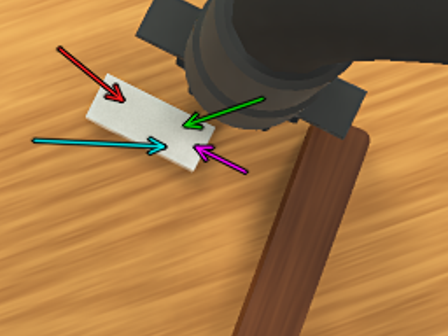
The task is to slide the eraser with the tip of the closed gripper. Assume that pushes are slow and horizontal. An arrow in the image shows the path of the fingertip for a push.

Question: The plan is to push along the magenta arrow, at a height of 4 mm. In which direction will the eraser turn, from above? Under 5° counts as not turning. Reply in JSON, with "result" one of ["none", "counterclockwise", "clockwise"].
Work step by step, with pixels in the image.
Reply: The push goes from (245, 172) to (196, 147).
In the image, it goes mostly left.
The center of mass is at (150, 123).
The push's line passes through the center of mass.
Pushing left, through the center of mass, slides it with almost no turn.
Answer: {"result": "none"}
